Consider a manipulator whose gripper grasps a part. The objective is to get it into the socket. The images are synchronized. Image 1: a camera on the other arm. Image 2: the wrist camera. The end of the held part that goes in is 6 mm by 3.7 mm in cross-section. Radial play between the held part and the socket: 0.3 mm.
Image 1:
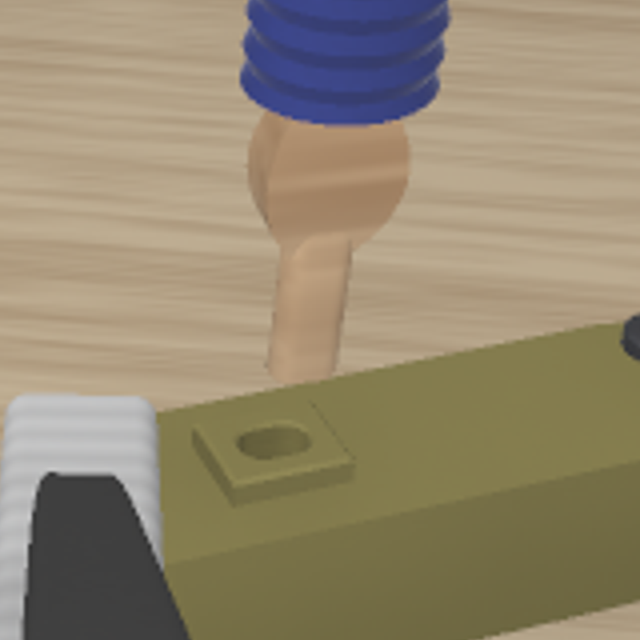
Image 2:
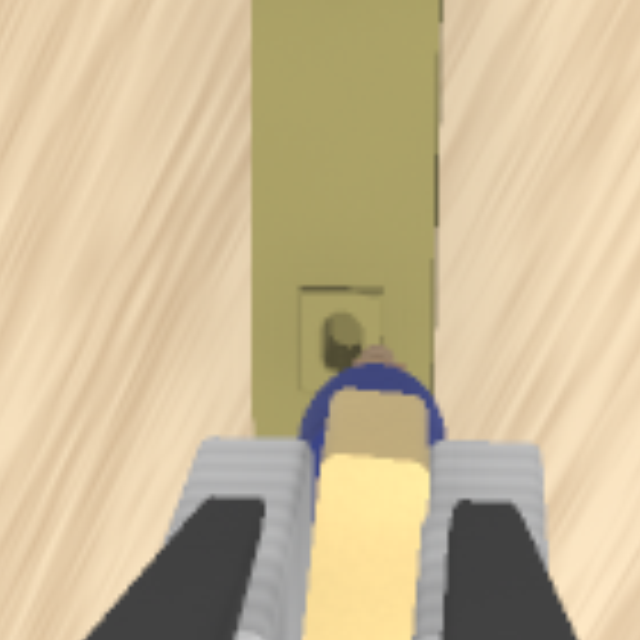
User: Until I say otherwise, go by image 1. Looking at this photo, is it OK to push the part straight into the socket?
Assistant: No. Tilt the part's back end 2° to the far side, pivoting on its tip. Twist it 5° counterclockwise, as seen from its back end. Move the part 1.7 mm left and 4.3 mm to the far side. Then guide it straight in.
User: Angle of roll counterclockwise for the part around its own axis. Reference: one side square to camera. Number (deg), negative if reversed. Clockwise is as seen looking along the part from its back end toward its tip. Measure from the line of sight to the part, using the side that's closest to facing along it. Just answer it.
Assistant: 24
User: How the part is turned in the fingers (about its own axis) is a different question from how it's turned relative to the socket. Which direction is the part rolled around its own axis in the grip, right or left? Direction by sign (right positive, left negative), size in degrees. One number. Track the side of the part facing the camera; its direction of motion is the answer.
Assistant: -6
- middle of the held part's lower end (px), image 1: [301, 369]
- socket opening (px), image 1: [274, 439]
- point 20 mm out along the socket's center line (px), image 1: [292, 250]
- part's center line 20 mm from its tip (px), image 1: [327, 171]
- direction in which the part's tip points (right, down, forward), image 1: [-0.03, 0.79, 0.61]
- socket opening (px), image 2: [340, 343]
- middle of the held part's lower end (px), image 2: [376, 372]
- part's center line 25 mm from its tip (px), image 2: [372, 437]
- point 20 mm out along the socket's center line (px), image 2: [324, 388]
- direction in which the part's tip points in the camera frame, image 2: [-0.02, -0.25, 0.97]
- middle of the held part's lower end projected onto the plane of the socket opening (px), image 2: [382, 348]
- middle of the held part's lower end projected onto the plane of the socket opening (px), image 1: [290, 471]
